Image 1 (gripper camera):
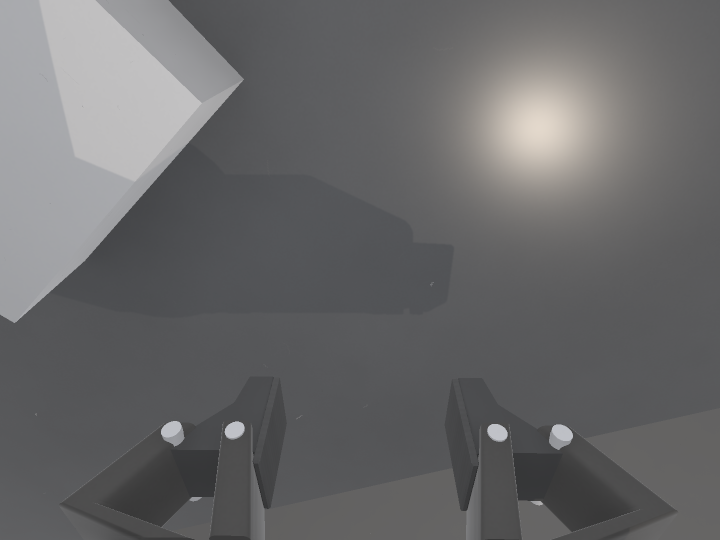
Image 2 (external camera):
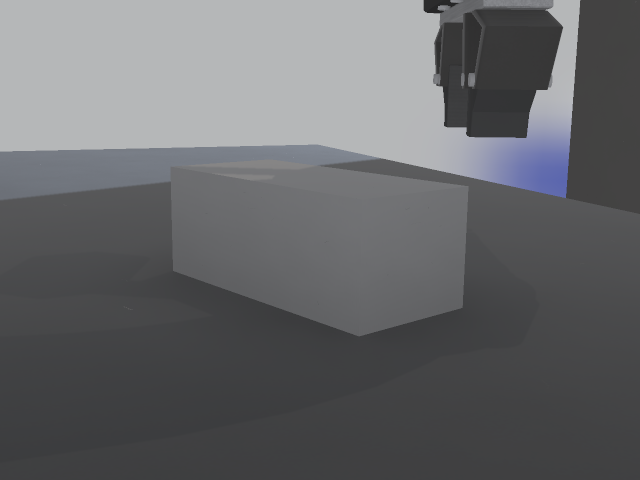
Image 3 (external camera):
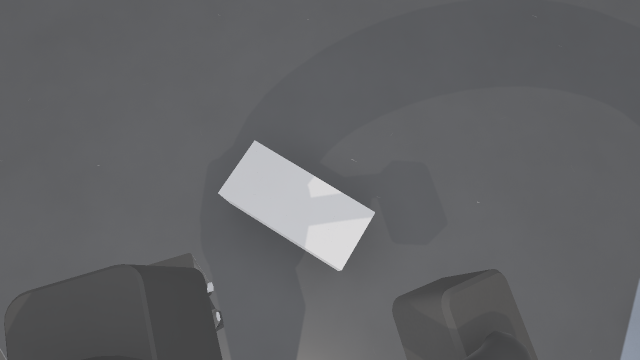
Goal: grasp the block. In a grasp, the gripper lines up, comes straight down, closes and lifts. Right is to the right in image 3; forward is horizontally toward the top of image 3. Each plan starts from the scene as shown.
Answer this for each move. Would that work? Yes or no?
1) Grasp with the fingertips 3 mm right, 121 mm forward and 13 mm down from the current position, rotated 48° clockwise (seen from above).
Yes
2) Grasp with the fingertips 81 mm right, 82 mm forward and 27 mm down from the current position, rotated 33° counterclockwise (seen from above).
No
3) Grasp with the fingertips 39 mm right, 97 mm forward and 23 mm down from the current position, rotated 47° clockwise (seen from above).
Yes
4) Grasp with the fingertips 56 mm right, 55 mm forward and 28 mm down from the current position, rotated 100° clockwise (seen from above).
No
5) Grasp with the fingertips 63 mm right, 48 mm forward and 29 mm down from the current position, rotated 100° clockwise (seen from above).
No
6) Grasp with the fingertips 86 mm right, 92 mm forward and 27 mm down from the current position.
No
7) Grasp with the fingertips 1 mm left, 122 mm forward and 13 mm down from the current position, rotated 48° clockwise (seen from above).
Yes
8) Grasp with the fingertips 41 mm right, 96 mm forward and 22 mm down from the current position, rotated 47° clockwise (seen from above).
Yes
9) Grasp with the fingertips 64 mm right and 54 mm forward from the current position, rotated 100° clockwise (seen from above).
No
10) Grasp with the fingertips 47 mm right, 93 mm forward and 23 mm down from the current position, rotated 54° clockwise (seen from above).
Yes
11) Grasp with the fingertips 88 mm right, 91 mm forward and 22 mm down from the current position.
No
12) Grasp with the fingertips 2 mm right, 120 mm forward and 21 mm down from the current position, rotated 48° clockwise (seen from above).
Yes
